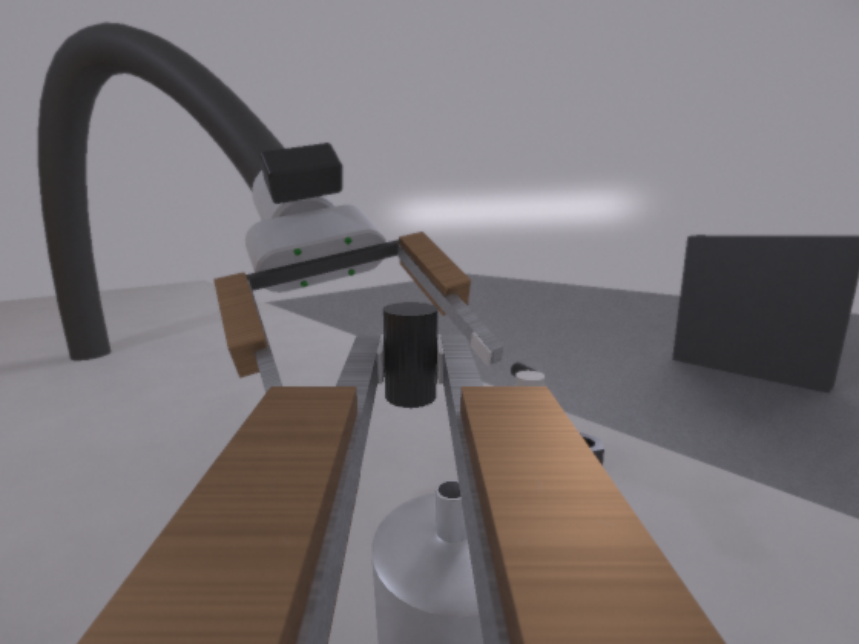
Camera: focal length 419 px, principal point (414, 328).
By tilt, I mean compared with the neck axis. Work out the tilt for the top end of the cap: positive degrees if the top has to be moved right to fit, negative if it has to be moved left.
-2°
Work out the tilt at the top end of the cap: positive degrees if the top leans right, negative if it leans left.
+2°
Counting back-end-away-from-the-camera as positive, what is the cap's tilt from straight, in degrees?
-3 degrees
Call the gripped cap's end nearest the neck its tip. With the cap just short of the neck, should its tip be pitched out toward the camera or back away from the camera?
Out toward the camera
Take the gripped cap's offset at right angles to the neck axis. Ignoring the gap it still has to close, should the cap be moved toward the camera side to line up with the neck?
Yes
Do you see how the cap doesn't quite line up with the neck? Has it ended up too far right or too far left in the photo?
It's ended up too far left.
